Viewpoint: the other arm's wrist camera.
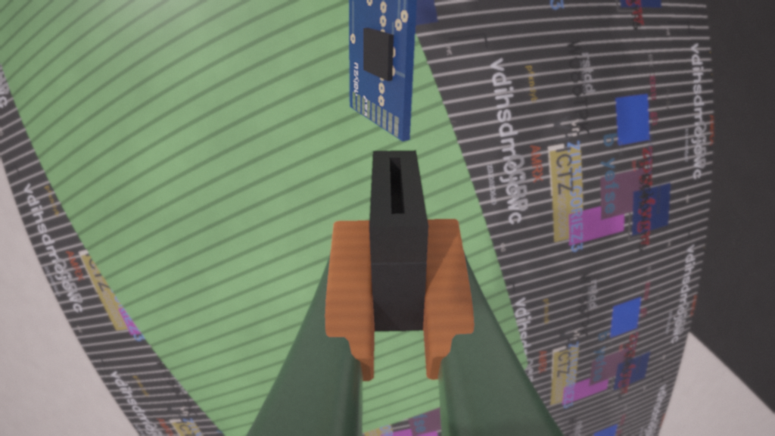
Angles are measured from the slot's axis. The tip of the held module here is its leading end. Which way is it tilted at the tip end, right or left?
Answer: left
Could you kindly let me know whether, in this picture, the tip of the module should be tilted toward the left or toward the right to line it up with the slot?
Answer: The tip should be tilted toward the right.
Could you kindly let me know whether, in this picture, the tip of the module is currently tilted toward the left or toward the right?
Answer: The tip is tilted toward the left.
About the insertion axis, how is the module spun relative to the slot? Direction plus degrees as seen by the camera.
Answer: CCW 30°
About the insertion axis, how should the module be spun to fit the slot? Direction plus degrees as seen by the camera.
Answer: CW 30°
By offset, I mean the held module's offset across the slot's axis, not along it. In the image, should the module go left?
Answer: No
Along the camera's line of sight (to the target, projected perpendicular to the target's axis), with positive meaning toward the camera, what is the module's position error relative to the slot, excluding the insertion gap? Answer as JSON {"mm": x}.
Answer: {"mm": -9.6}
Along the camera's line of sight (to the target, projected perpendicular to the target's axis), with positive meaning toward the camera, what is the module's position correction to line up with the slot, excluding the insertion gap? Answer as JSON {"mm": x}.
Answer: {"mm": 9.6}
